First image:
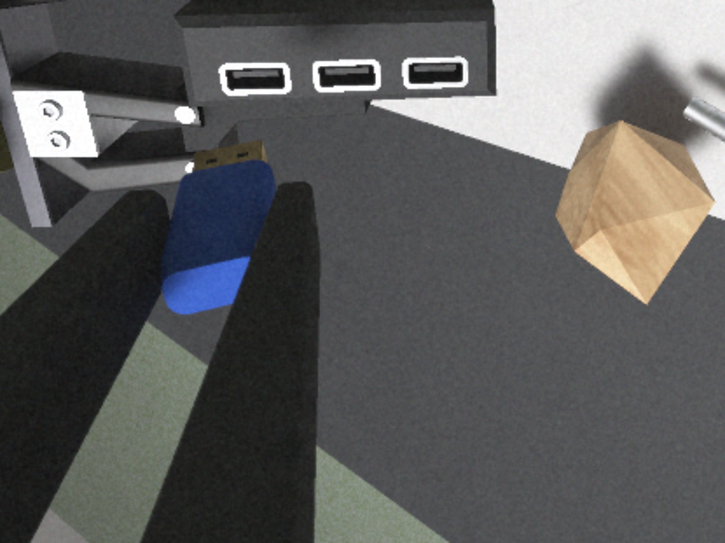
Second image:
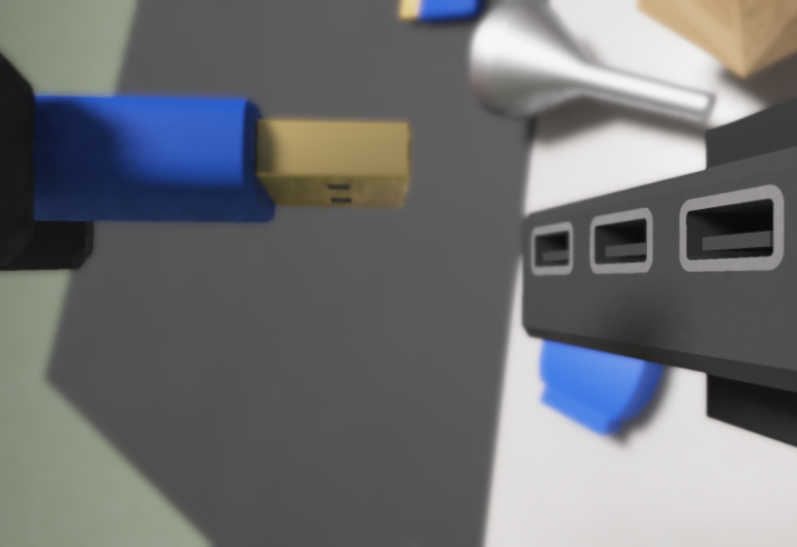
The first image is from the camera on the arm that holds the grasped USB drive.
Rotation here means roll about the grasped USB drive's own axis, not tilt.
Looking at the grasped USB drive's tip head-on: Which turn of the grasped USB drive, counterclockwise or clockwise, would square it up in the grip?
counterclockwise
